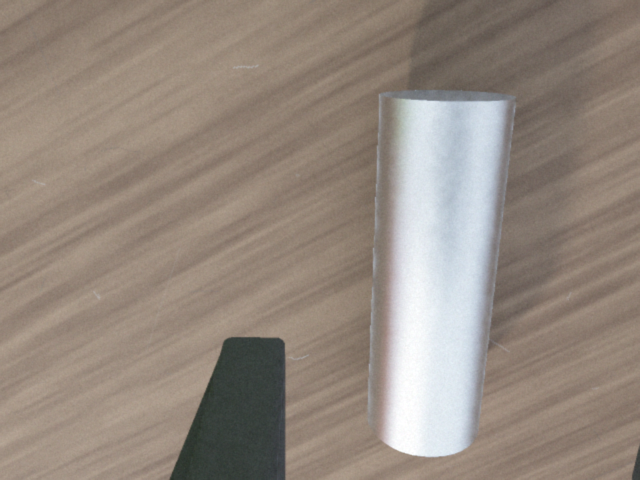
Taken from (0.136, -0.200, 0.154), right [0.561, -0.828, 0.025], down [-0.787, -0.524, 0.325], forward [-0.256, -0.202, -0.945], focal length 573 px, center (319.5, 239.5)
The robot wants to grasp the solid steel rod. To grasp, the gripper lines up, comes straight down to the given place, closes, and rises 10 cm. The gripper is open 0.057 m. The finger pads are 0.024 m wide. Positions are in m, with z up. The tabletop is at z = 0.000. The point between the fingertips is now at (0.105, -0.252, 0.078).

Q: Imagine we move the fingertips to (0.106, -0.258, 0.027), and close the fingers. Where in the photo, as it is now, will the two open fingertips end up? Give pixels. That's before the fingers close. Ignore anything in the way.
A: (315, 290) and (547, 292)

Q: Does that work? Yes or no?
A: No

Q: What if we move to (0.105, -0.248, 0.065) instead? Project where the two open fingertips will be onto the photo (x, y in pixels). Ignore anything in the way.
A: (268, 355) and (586, 356)
